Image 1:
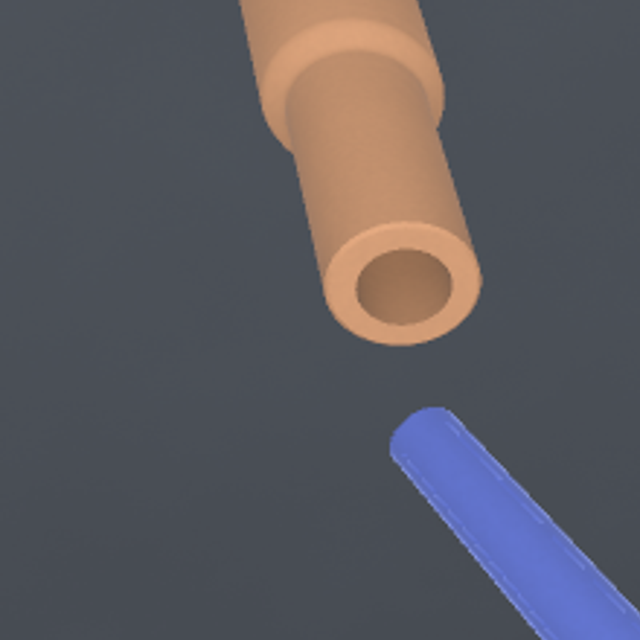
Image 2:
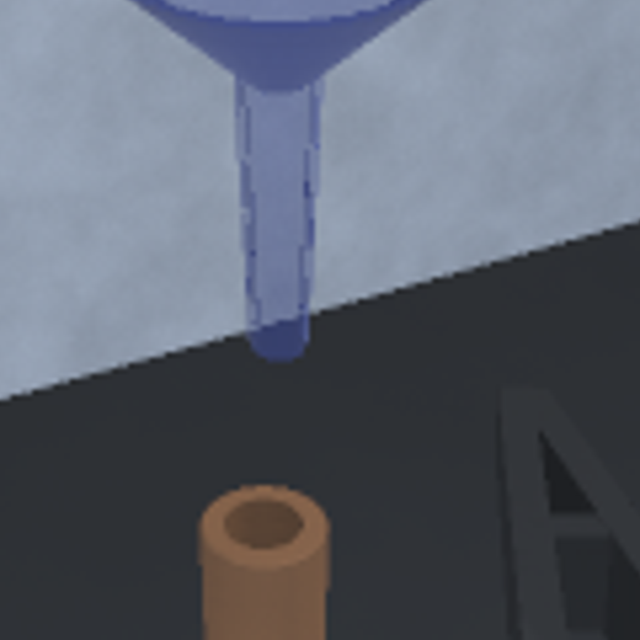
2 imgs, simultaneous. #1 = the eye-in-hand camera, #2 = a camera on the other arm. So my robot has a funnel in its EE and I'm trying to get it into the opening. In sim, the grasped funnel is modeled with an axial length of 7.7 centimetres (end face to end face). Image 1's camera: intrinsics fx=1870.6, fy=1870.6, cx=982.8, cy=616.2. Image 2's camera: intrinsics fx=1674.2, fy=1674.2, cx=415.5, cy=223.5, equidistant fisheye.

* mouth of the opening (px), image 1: (404, 287)
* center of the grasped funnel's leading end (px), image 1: (422, 435)
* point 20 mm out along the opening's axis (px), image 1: (439, 417)
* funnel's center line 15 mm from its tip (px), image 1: (515, 541)
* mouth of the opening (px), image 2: (263, 523)
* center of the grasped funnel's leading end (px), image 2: (278, 336)
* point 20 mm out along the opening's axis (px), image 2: (261, 385)
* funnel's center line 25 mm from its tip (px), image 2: (278, 193)
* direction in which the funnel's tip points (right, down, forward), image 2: [-0.06, 0.62, 0.78]
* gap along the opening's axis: 24.8 mm
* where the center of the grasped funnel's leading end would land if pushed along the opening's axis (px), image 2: (279, 510)
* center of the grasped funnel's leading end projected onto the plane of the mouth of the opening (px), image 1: (380, 270)
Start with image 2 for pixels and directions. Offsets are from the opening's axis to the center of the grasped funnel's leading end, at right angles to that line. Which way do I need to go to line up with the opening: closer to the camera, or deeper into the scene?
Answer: Closer to the camera.
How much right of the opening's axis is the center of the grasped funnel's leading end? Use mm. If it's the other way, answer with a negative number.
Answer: +1.9
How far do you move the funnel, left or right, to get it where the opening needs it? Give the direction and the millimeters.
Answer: 1.9 mm left
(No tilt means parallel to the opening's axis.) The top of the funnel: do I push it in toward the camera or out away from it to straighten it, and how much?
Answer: Out away from the camera, 22.1 degrees
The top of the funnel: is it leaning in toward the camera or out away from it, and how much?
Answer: In toward the camera, 22.1 degrees
